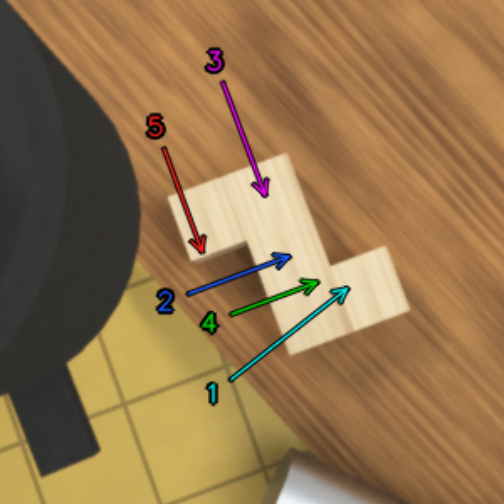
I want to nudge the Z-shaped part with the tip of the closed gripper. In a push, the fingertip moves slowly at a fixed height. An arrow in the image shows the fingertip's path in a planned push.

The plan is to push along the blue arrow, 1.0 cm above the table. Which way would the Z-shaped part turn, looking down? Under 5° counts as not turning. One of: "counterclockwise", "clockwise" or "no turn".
no turn

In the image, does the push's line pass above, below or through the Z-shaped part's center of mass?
Through it

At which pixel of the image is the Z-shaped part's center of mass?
(287, 255)

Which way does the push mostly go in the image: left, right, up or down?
right

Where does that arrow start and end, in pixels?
From (188, 294) to (288, 256)
